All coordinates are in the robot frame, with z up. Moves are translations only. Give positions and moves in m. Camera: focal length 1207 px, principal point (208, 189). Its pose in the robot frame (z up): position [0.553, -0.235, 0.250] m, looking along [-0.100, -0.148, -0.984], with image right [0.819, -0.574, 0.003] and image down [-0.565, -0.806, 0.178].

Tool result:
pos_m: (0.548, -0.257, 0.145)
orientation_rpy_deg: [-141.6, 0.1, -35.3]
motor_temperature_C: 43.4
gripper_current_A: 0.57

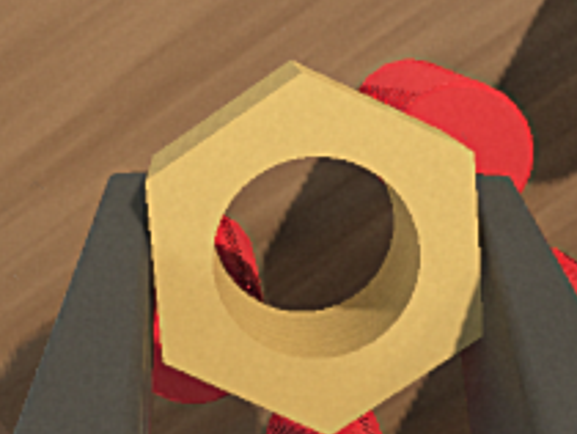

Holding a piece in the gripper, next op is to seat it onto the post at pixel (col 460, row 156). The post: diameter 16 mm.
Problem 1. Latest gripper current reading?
0.57 A
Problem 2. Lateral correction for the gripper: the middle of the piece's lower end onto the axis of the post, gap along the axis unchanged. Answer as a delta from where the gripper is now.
(0.016, -0.007, 0.000)
